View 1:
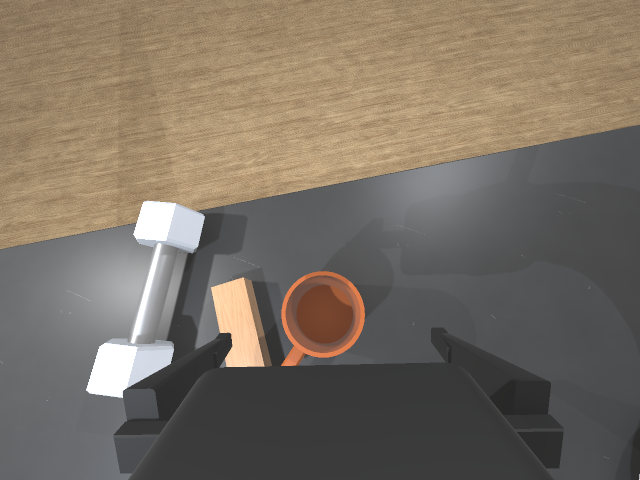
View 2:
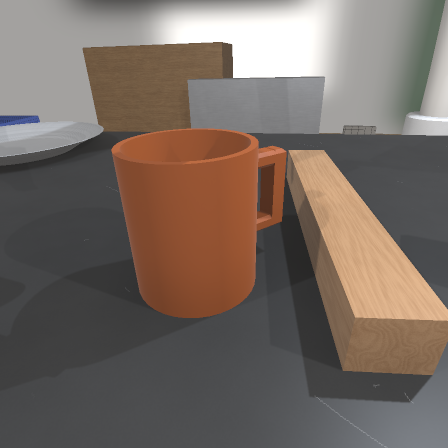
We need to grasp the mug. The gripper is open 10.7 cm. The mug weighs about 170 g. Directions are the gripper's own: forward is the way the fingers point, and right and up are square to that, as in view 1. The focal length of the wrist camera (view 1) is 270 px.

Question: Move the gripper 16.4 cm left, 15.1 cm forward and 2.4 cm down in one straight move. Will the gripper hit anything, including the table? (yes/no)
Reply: yes
